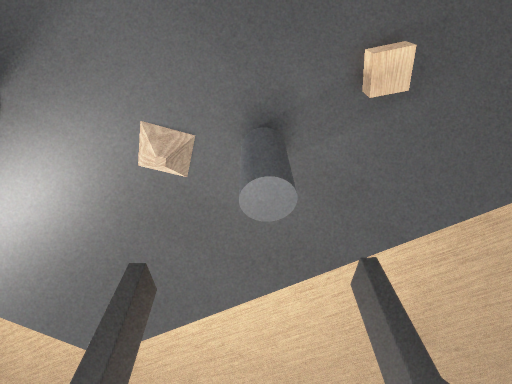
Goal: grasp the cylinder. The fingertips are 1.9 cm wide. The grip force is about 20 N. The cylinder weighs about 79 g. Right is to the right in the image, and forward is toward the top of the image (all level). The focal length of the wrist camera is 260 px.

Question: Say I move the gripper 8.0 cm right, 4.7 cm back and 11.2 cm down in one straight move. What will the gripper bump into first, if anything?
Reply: The cylinder

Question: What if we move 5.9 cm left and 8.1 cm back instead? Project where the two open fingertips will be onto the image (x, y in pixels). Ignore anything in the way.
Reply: [86, 357] and [228, 353]

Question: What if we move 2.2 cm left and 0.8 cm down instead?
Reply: [106, 261] and [299, 257]

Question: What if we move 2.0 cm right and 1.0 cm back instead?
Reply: [202, 289] and [393, 284]

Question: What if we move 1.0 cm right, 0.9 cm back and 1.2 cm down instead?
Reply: [185, 266] and [363, 261]

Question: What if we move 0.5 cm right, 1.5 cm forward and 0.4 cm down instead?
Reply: [158, 246] and [372, 241]

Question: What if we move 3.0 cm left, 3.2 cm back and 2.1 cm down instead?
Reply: [122, 278] and [276, 274]

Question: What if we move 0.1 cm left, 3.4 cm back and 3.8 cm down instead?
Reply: [182, 255] and [321, 252]
